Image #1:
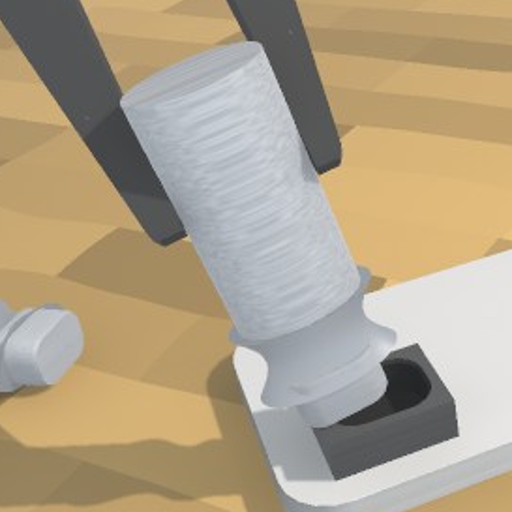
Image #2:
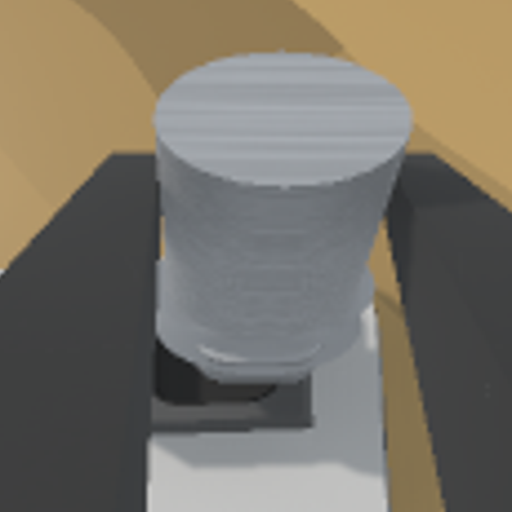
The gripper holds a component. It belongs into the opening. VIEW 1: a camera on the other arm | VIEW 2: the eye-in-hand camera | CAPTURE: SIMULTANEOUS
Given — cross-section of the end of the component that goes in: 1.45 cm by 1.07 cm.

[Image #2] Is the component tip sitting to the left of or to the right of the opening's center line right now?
right

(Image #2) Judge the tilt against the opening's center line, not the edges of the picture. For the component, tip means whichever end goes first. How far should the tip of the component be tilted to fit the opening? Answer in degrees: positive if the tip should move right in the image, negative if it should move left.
+11.4°

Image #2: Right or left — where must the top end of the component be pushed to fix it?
It must be pushed to the left.

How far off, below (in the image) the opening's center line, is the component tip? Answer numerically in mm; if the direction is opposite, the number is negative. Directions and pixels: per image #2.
0
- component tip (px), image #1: [343, 395]
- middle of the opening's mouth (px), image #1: [375, 390]
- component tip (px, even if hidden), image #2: [256, 338]
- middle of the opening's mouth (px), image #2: [213, 346]
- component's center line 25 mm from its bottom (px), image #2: [264, 268]
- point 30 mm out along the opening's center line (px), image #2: [154, 269]
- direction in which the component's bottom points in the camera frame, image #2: [0.00, 0.45, 0.89]
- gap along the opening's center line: 2 mm
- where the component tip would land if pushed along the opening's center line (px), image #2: [258, 341]
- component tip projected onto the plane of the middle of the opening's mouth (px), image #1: [344, 402]

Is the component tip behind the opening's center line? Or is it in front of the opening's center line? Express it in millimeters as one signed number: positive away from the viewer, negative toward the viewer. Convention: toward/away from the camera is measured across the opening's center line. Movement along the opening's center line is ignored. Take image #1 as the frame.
-1

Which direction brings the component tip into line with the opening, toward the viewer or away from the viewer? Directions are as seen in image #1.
away
